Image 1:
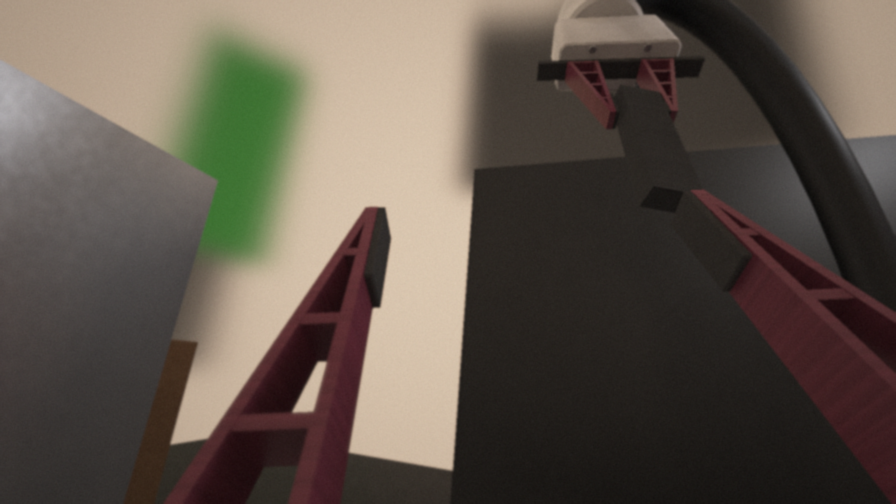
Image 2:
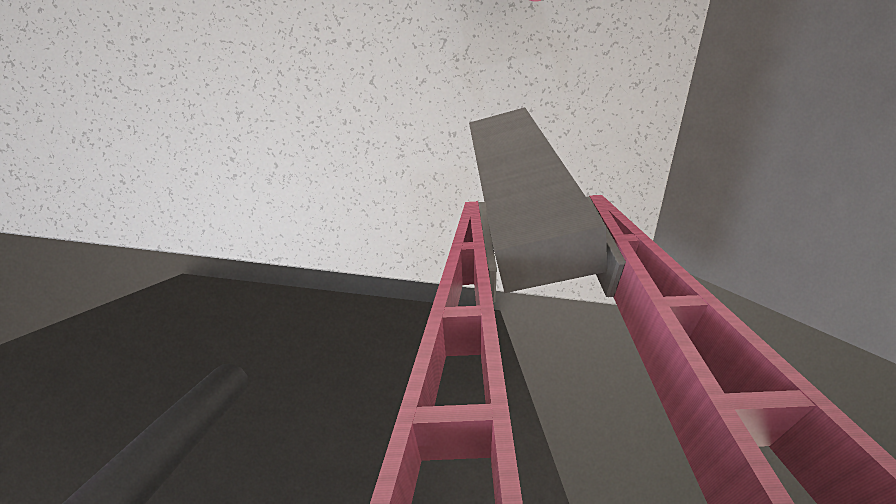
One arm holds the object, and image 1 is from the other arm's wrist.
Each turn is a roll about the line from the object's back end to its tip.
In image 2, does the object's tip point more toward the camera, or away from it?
away
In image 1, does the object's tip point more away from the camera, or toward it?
toward
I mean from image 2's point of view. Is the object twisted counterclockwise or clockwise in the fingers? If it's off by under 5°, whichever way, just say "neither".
counterclockwise
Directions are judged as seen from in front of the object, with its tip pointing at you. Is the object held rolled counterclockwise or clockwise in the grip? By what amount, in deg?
12.2° clockwise
